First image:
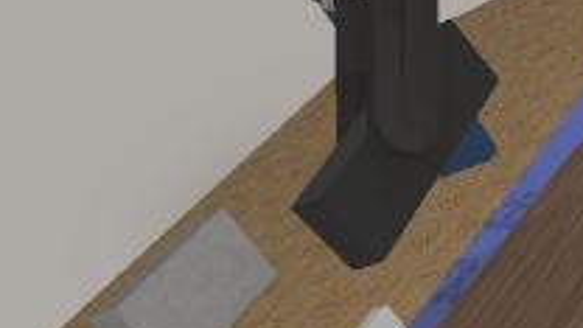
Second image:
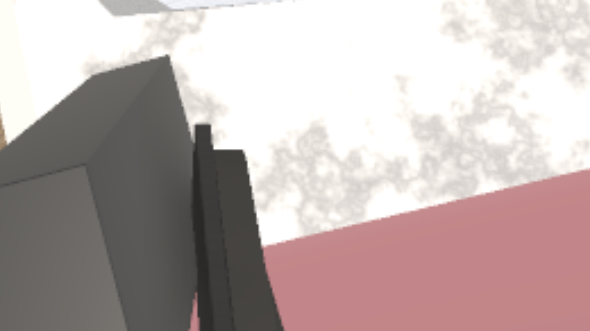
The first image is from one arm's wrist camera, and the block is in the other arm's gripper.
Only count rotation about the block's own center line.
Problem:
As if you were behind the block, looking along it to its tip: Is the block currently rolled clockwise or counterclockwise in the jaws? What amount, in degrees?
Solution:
16° counterclockwise
